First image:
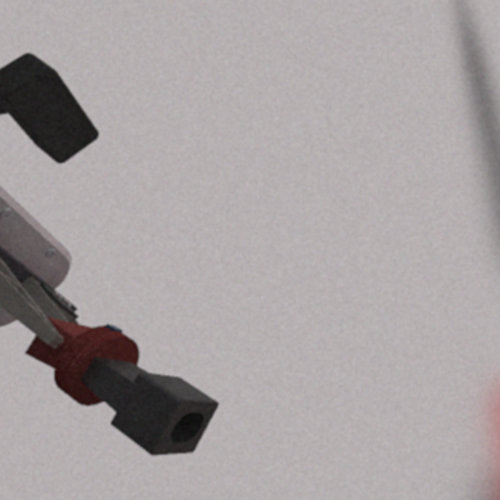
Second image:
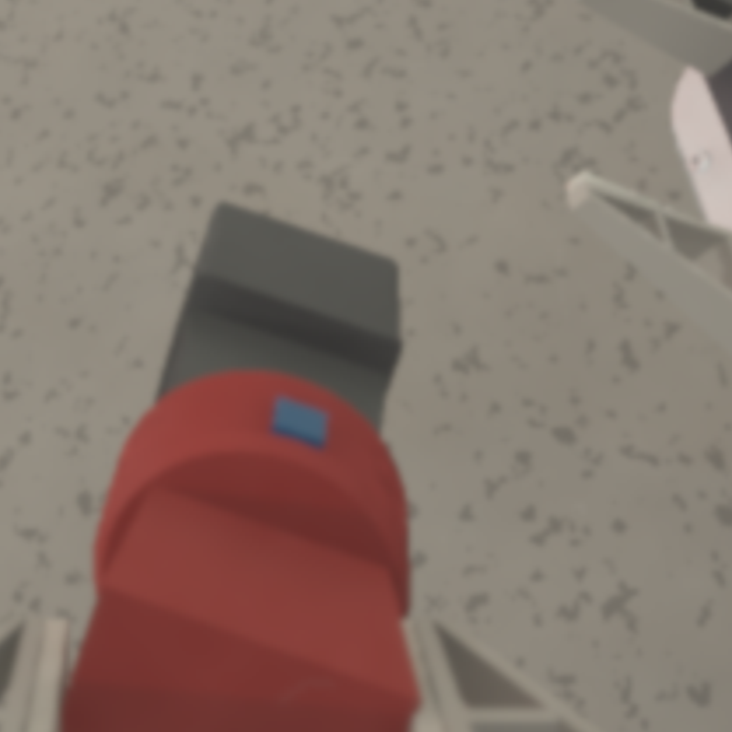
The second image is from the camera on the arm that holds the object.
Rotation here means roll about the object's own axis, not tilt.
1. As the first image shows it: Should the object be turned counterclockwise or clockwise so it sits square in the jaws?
Clockwise
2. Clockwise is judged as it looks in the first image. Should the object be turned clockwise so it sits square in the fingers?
Yes
